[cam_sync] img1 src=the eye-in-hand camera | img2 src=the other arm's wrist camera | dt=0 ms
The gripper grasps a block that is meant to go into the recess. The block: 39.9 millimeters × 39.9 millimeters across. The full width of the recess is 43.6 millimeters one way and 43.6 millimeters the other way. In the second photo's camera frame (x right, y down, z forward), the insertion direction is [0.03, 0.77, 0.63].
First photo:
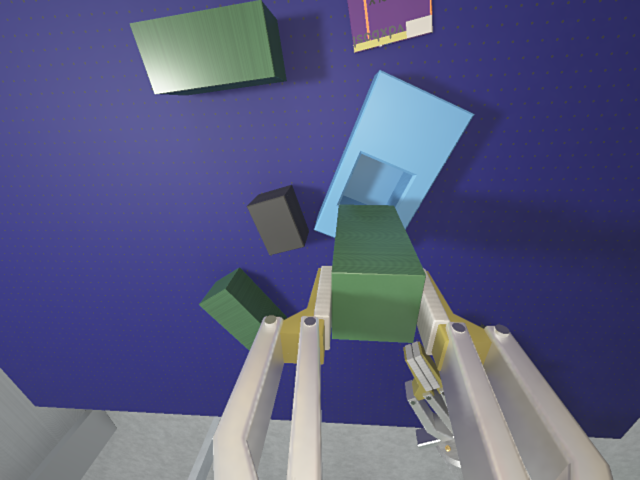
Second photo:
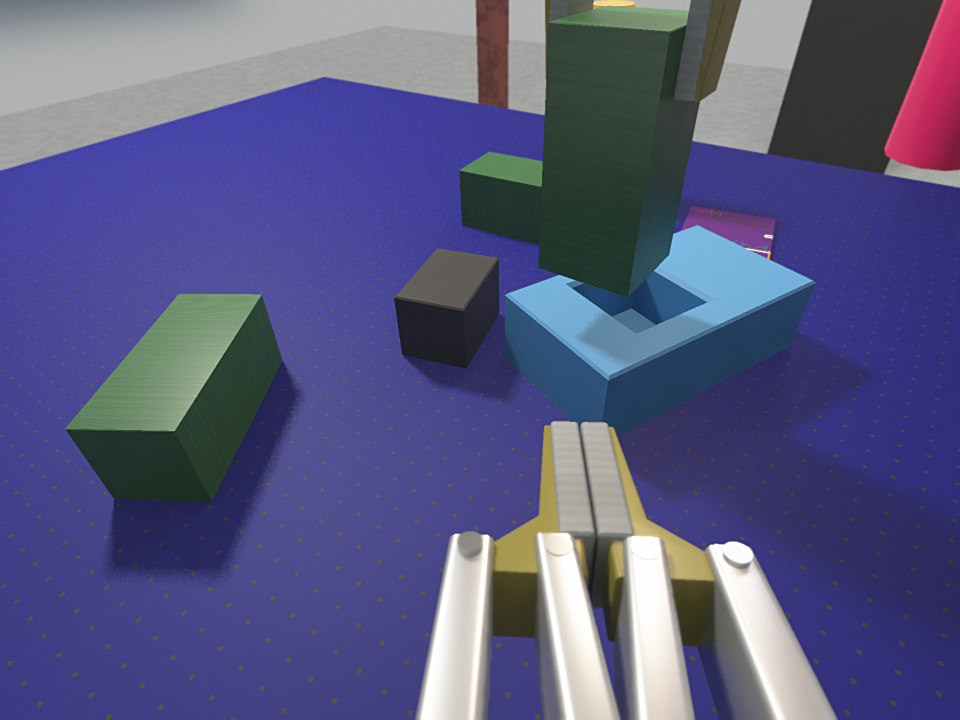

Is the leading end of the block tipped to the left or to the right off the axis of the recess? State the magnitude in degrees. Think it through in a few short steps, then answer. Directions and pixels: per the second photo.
Leading end at (604, 262)
50 mm back along its center line: (619, 139)
If it were straight, that would be at (619, 140)
The difference has a component of 0.5 px to the left
At about 2.82 px/mm, that's 0.5 / 2.82 = 0.2 mm
Its back end leans asin(0.2 / 50) = 0° that way
So: 0°

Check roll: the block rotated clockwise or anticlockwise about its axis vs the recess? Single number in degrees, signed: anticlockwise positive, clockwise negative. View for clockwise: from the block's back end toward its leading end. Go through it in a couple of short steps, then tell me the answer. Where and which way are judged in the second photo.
Across its leading end, its midline runs from (562, 249) to (649, 275)
Matched to the recess, that would run from (574, 243) to (638, 282)
So it's rolled about 22° anticlockwise
So: 22

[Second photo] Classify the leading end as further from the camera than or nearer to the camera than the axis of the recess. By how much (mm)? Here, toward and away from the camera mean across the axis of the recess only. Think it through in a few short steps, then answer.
The second photo: leading end at (604, 262), recess at (638, 291)
The first photo: leading end at (364, 229), recess at (375, 191)
Let g be the gap along the axis, d the offset away from the second photo's camera, and s the offset to the right in the second photo
s ≈ -16.3 mm
In the second photo it looks 10.1 mm out along the axis: 0.85 g + 0.52 d + 0.02 s = 10.1
In the first photo it looks 25.0 mm out along the axis: 0.31 g - 0.95 d = 25.0
Solving: g = 23.6 mm, d = -18.6 mm
So: 18.6 mm nearer

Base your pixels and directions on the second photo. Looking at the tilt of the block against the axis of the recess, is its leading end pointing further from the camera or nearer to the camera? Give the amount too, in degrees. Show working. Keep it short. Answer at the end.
Leading end at (604, 262)
50 mm back along its center line: (619, 139)
If it were straight, that would be at (619, 140)
The difference has a component of 0.4 px further from the camera
At about 0.93 px/mm, that's 0.4 / 0.93 = 0.4 mm
Its back end leans asin(0.4 / 50) = 0° that way
So: 0°
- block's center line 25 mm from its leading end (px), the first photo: (366, 245)
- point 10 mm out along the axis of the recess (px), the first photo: (376, 194)
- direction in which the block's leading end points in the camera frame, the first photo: [0.07, -0.45, 0.89]
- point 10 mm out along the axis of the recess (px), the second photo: (641, 272)
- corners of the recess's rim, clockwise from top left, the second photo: (571, 284), (640, 259), (708, 298), (636, 330)
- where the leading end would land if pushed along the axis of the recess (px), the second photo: (598, 309)
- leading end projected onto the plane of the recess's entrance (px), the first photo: (362, 217)

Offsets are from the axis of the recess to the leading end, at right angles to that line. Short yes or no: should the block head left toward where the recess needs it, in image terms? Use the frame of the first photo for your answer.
No

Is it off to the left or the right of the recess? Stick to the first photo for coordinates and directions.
left
